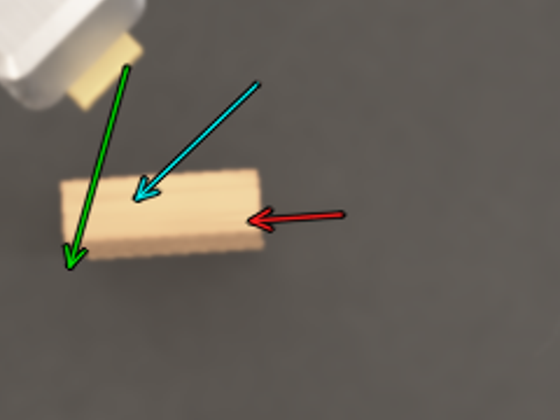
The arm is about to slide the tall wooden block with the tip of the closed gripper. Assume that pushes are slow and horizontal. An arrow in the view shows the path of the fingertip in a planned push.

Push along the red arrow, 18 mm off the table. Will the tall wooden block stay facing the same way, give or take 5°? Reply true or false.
true
